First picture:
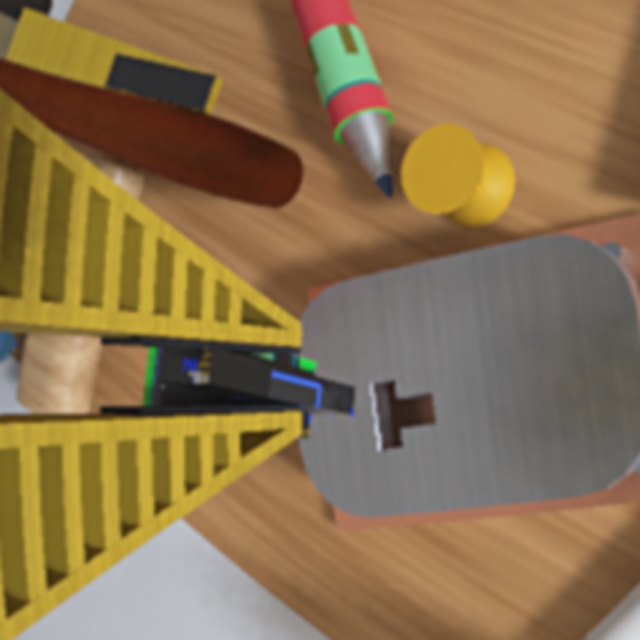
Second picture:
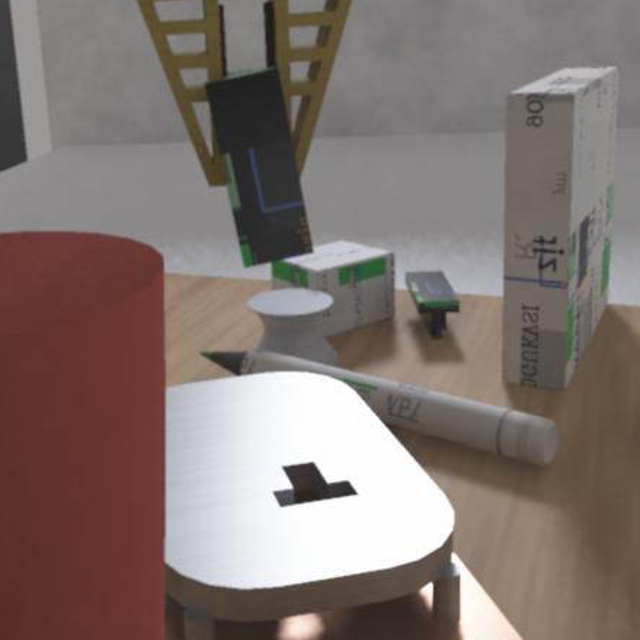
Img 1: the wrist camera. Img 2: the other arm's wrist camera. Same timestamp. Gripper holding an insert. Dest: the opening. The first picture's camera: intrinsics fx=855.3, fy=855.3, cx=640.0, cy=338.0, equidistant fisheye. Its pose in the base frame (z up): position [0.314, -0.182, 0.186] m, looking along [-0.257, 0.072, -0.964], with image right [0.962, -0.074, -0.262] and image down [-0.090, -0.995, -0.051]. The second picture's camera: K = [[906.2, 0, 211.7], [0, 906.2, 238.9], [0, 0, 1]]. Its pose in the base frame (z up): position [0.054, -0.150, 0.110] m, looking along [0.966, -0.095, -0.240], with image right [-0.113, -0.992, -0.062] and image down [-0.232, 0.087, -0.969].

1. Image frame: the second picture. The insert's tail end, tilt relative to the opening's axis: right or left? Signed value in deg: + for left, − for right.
8.5
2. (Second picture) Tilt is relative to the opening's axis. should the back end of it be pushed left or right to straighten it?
right
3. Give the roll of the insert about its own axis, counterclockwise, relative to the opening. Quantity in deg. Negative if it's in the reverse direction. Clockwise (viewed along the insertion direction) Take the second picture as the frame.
-8.7
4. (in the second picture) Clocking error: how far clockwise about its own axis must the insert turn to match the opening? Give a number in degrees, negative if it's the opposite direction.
-8.7
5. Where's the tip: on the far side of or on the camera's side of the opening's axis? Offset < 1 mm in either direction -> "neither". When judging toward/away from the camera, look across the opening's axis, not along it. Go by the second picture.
far side
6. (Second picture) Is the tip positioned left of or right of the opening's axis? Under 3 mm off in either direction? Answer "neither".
left
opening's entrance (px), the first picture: (404, 412)
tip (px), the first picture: (323, 400)
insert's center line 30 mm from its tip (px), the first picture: (203, 371)
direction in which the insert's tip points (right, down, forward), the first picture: [0.28, 0.20, 0.94]
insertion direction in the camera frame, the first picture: [0.26, 0.05, 0.96]
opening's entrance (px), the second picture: (308, 481)
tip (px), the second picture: (275, 251)
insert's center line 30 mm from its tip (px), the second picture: (244, 101)
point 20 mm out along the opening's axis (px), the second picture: (304, 387)
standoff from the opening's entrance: 44.7 mm
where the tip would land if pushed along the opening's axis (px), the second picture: (285, 458)
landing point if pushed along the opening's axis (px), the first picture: (444, 397)
